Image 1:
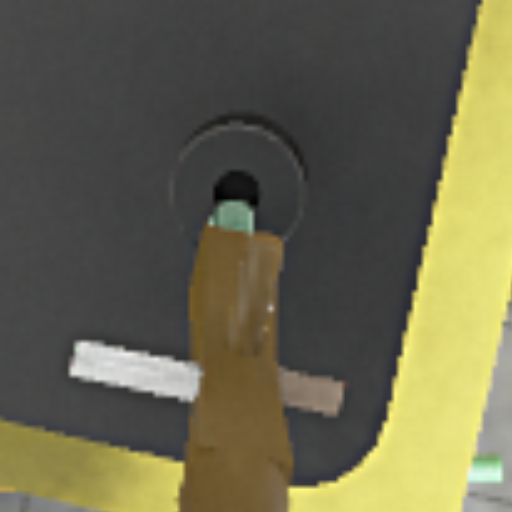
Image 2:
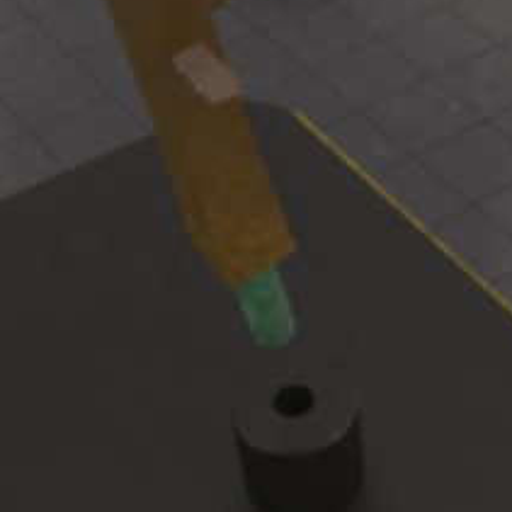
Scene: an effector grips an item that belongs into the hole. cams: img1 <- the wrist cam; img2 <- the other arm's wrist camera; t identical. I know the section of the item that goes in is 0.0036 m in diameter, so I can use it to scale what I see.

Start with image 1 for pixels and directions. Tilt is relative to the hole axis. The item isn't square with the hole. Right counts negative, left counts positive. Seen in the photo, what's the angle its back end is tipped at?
-2°

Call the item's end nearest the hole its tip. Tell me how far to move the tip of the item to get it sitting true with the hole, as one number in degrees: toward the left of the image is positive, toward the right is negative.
-2°

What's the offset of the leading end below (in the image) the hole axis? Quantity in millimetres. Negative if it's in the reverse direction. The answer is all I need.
1.0

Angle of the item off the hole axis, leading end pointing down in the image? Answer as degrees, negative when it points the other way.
-10

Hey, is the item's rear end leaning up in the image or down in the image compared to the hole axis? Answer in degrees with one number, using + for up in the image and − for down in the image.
-10

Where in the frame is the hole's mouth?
(237, 193)

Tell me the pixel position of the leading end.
(233, 221)

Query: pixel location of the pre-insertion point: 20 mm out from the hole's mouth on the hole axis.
(228, 223)

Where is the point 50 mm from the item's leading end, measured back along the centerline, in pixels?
(233, 470)

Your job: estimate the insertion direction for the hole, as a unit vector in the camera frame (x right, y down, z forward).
[0.03, -0.02, 1.00]

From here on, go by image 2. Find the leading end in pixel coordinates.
(274, 329)

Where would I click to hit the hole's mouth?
(293, 400)

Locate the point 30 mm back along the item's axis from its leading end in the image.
(185, 83)

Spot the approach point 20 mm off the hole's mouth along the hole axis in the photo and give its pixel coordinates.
(271, 244)

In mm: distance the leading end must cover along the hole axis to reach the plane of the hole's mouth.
10.7 mm

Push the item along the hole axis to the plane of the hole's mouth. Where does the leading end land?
(286, 407)

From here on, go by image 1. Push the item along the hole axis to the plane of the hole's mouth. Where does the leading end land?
(237, 205)
